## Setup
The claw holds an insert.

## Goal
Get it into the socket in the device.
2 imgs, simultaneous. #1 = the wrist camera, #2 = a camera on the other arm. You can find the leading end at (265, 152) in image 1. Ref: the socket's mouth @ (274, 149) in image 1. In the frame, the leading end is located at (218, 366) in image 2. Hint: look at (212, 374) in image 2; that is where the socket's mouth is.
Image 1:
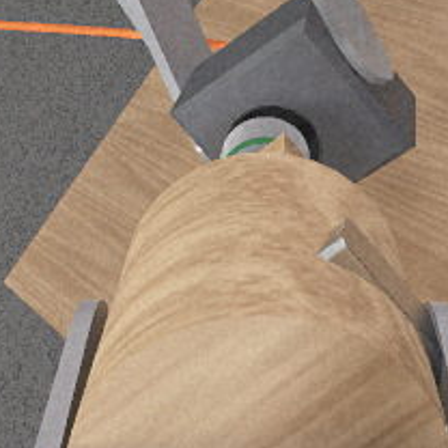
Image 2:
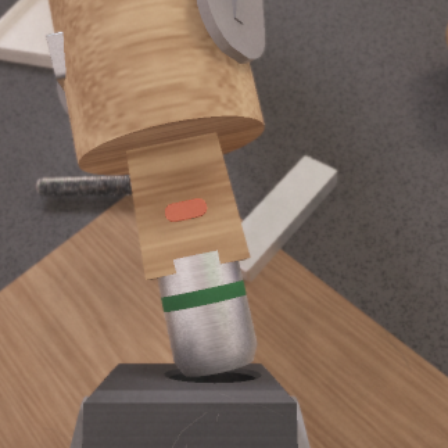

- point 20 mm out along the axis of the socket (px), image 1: (259, 201)
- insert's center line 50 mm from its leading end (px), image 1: (263, 278)
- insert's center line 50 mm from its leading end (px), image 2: (173, 154)
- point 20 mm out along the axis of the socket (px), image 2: (211, 284)
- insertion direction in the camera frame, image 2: [0.00, 0.99, -0.16]
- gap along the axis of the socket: 1.8 mm
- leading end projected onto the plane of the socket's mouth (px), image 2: (218, 375)
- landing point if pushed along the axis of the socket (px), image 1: (266, 148)
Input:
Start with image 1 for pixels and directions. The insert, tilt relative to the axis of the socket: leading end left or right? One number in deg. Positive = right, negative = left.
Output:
-7
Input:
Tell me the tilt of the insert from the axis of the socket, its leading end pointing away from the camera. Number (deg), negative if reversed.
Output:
+10
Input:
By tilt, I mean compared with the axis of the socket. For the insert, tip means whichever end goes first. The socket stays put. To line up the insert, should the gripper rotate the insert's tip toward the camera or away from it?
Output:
Rotate the tip 10° toward the camera.
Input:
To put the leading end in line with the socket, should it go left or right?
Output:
right
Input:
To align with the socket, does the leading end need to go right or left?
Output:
right
